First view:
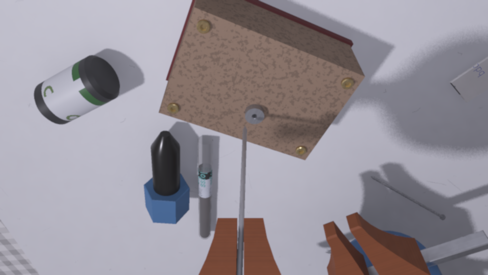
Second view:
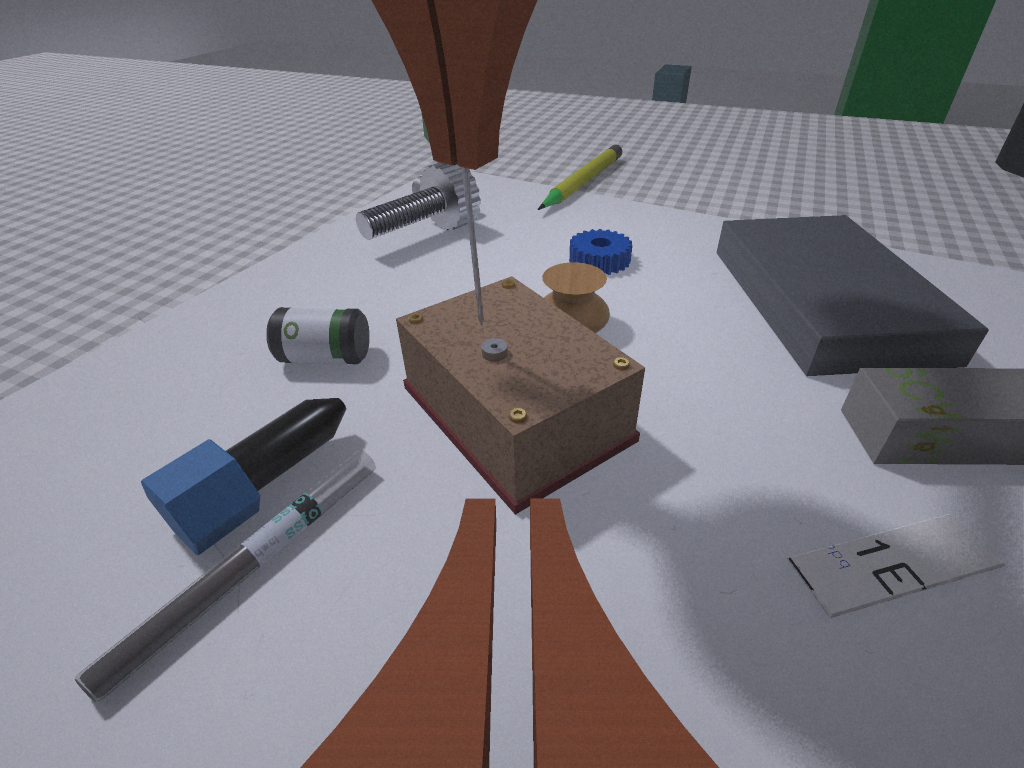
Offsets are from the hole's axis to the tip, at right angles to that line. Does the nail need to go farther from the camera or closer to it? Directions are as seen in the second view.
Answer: Closer to the camera, by 2.3 mm.
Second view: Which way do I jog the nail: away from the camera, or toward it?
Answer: toward
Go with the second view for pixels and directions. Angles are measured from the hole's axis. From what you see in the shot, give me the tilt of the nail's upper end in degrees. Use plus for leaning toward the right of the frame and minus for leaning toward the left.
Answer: -2°
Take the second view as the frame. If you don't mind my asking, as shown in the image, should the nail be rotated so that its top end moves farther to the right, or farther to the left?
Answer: Its top end should move 2° farther to the right.
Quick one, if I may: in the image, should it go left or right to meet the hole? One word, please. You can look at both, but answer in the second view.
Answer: right
